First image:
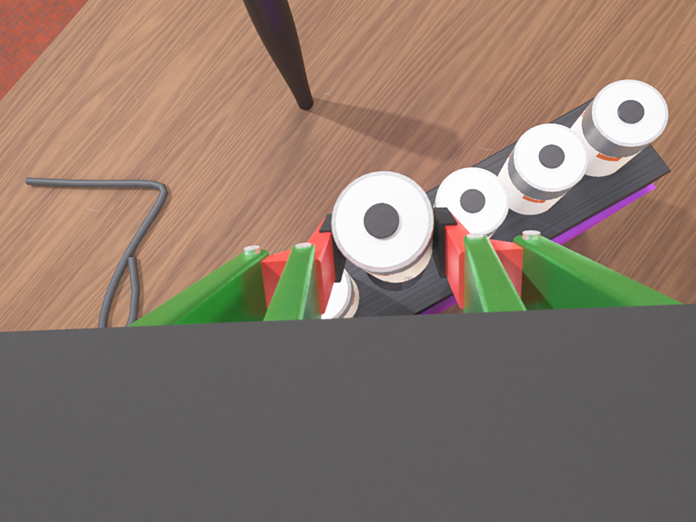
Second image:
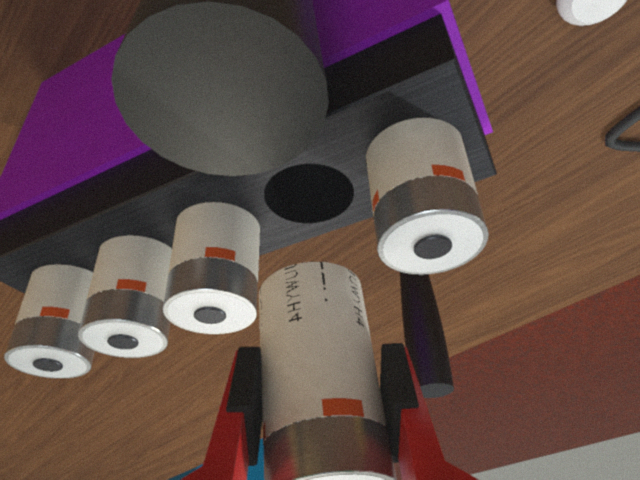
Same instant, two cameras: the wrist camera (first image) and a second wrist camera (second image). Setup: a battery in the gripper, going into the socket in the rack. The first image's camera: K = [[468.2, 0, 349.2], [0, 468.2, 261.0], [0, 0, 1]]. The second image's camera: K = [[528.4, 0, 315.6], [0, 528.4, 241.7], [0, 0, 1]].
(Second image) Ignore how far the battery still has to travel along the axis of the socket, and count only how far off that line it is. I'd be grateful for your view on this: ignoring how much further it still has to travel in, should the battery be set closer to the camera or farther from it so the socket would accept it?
farther

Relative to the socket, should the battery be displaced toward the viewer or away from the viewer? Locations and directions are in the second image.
Away from the viewer

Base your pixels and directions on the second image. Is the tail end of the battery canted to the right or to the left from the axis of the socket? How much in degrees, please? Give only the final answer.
4° right

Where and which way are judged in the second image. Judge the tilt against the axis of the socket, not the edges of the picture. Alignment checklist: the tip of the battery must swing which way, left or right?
right

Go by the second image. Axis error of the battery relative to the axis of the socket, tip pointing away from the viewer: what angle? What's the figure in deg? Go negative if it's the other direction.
4

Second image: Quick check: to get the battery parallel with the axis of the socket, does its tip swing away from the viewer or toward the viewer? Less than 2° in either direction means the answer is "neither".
Toward
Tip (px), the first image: (395, 245)
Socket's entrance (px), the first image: (394, 260)
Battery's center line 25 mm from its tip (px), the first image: (390, 237)
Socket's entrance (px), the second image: (309, 195)
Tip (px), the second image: (310, 292)
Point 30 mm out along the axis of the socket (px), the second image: (311, 262)
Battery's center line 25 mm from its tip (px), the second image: (317, 362)
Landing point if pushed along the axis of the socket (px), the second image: (307, 193)
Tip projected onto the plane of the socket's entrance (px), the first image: (396, 262)

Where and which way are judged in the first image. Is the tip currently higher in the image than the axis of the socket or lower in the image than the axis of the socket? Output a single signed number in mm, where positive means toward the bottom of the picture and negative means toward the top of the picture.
1.0

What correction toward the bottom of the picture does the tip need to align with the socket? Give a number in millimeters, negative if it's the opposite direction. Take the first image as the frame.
-1.0

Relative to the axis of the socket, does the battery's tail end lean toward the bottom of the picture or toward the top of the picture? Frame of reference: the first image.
Down

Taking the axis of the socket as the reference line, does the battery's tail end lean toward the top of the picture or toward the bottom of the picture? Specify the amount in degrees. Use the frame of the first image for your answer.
4° down
